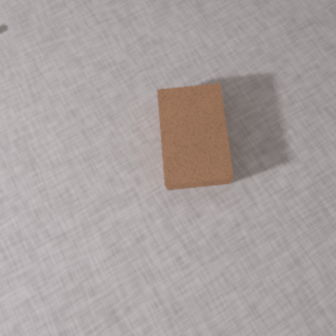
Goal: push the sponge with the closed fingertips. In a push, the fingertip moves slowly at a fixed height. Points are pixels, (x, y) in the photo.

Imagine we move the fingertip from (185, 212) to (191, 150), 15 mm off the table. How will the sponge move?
It slides along with almost no turn.
